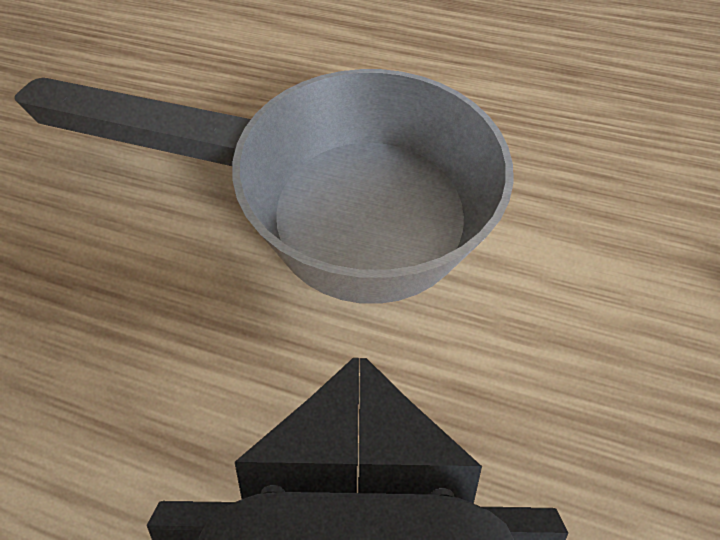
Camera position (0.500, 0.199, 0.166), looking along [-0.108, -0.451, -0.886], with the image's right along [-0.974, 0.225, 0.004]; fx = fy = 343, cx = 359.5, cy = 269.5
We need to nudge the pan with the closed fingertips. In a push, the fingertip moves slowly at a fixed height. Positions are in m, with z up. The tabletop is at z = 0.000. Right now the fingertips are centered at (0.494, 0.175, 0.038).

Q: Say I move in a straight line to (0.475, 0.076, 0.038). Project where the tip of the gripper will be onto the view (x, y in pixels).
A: (351, 165)

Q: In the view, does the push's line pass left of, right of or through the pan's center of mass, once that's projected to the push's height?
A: Through it

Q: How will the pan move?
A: It slides along with almost no turn.
